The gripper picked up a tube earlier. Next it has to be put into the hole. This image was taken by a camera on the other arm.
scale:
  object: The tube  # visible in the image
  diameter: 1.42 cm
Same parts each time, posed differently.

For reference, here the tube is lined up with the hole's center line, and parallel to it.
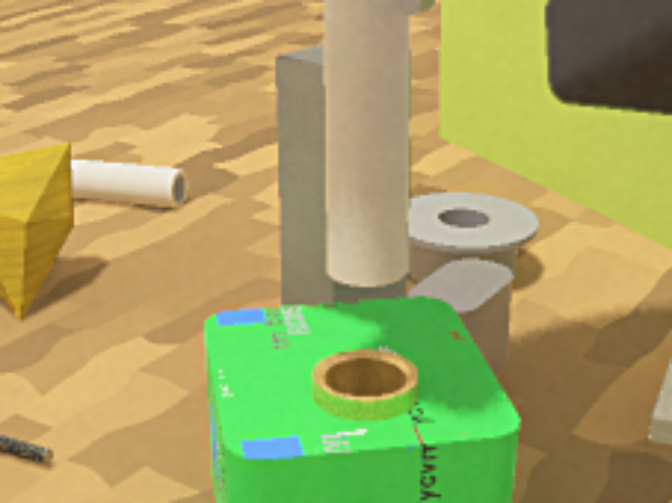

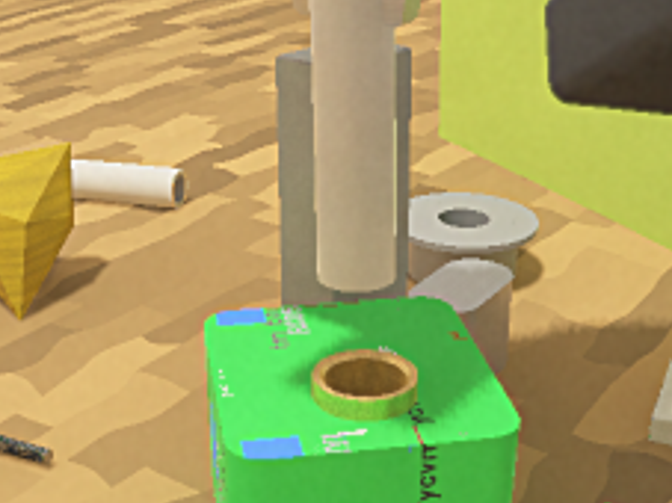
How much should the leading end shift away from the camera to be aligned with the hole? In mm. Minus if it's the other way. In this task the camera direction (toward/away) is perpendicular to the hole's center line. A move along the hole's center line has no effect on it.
-3.8
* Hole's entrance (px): x=365, y=374
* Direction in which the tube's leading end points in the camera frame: [0.05, 0.89, 0.45]
